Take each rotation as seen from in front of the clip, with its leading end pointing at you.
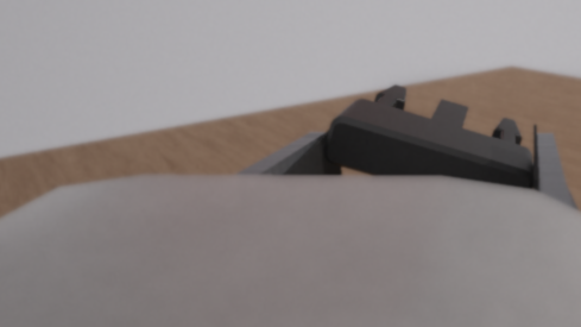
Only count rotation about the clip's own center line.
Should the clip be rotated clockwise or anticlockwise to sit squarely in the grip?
Clockwise
